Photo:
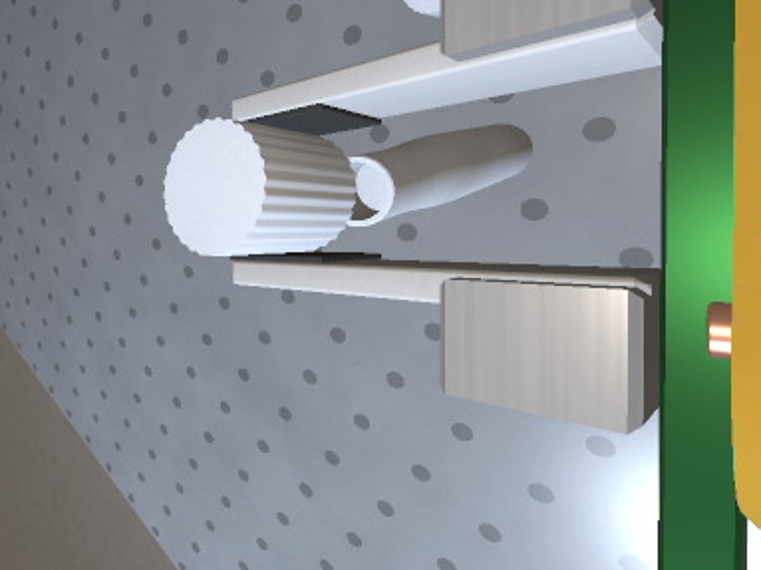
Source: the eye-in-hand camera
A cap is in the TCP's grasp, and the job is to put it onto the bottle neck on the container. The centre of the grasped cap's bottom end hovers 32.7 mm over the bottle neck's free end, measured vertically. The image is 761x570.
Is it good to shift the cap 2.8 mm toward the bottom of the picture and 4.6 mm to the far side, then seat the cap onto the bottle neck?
Not yet. Swing the cap's back end 10.5° toward the bottom of the picture, pivoting on its leading end. Then make that move, and push it straight on.
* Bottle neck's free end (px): [355, 191]
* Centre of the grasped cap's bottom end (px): [300, 194]
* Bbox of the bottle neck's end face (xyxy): [321, 155, 393, 226]
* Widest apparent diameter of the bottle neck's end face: 72 px
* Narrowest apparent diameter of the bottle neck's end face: 71 px
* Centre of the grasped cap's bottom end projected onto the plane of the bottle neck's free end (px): [370, 176]
